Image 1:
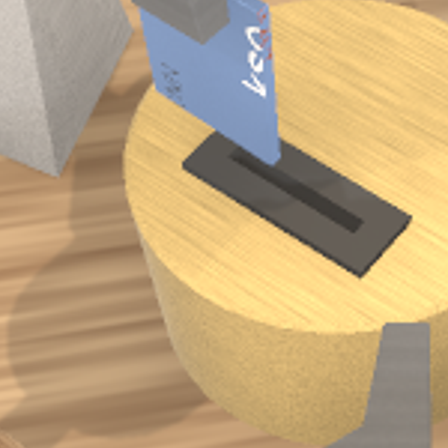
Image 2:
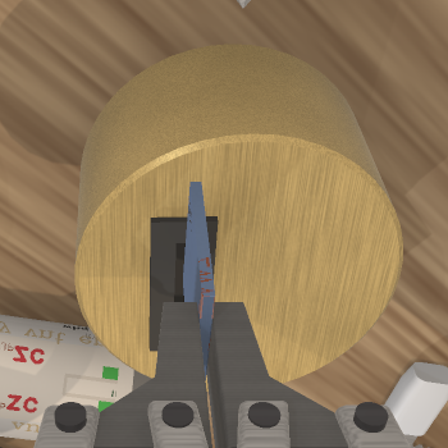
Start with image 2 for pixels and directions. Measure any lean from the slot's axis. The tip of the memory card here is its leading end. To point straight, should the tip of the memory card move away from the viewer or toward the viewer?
away
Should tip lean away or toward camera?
away
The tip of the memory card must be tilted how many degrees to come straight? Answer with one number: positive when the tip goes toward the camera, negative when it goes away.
-1.7°
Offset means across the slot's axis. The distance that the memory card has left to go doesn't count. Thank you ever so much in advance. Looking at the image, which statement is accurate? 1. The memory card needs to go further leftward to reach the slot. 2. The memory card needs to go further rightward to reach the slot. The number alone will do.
1
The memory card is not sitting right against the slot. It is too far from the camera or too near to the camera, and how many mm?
Too near to the camera, by 16.2 mm.
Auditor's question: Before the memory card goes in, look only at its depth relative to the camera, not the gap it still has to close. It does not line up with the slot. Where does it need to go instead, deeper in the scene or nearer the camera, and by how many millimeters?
Deeper in the scene, 16.2 mm
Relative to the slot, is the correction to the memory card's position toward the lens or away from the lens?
Away from the lens
